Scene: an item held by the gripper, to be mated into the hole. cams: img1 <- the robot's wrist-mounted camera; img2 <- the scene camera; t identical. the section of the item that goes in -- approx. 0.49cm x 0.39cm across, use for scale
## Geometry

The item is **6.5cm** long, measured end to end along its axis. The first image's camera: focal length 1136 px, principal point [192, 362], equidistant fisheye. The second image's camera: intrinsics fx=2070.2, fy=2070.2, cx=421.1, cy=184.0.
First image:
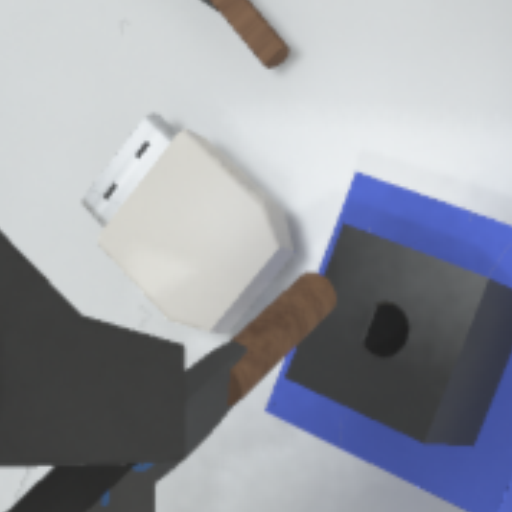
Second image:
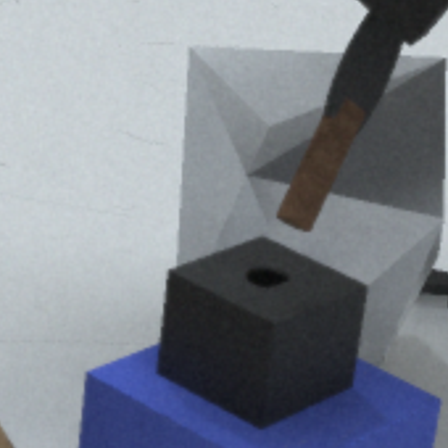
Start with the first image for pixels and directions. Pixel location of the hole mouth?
[382, 329]

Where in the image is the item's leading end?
[316, 292]

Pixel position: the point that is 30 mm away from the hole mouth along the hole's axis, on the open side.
[230, 290]

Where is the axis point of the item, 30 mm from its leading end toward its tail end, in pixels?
[131, 466]

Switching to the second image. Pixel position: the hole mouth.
[268, 277]

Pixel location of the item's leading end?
[293, 224]

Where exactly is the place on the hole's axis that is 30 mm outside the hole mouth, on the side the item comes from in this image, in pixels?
[298, 59]

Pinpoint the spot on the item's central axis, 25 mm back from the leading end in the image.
[374, 49]

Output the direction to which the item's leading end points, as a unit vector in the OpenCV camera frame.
[-0.40, 0.89, -0.22]

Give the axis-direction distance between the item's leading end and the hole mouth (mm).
10 mm

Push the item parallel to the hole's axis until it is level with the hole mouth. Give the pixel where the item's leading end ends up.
[284, 291]

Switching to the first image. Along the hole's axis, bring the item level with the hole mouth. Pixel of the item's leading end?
[358, 304]

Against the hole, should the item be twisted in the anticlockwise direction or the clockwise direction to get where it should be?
anticlockwise

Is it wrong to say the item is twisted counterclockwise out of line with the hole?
Yes

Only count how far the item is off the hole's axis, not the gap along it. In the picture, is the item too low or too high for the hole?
It's too high in the picture.

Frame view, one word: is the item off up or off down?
up

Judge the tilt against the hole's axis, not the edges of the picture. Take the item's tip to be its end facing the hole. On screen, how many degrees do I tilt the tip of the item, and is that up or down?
38°, down

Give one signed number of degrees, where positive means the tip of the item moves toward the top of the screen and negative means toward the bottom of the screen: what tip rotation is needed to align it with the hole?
-38

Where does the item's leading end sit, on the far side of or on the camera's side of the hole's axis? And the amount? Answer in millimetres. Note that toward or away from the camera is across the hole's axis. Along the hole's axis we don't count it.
Far side, 4 mm

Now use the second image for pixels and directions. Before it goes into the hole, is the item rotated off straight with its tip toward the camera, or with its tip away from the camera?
It's rotated with its tip toward the camera.

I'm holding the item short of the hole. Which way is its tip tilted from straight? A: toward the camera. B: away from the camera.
A
